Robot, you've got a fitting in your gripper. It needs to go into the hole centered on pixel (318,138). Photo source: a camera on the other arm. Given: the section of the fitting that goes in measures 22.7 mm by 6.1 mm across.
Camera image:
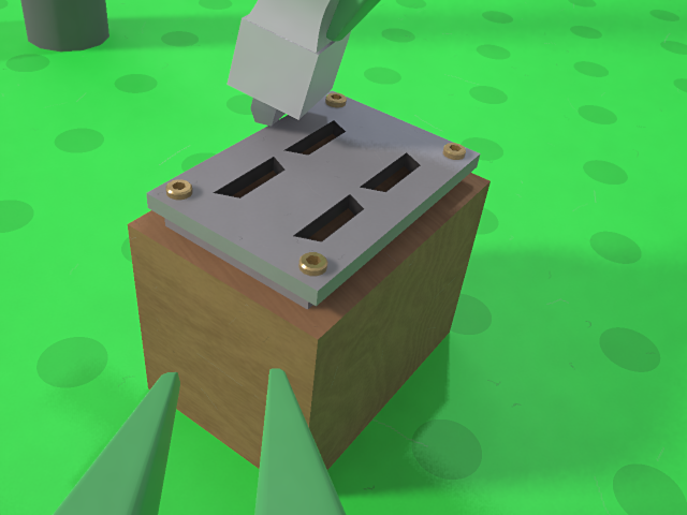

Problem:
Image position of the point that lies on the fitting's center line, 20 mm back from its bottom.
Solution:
[291, 52]
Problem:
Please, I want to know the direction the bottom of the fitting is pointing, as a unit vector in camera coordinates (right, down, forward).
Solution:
[-0.30, 0.72, 0.63]
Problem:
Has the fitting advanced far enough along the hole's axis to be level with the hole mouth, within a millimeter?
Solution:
Yes
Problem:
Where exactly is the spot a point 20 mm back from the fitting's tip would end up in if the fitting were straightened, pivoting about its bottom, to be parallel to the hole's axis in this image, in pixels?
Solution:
[276, 48]
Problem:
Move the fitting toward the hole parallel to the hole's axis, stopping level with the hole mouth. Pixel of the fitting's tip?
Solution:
[273, 118]
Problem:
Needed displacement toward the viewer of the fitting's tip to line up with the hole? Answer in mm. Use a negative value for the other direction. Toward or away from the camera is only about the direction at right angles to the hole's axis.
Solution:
9.7
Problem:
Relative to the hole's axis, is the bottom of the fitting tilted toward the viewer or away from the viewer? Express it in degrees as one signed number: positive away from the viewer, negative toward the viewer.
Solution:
1
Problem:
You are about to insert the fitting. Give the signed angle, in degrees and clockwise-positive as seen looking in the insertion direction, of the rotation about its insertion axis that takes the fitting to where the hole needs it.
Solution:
+14°
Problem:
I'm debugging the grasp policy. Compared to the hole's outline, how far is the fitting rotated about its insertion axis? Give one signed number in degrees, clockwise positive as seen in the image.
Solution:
-14°
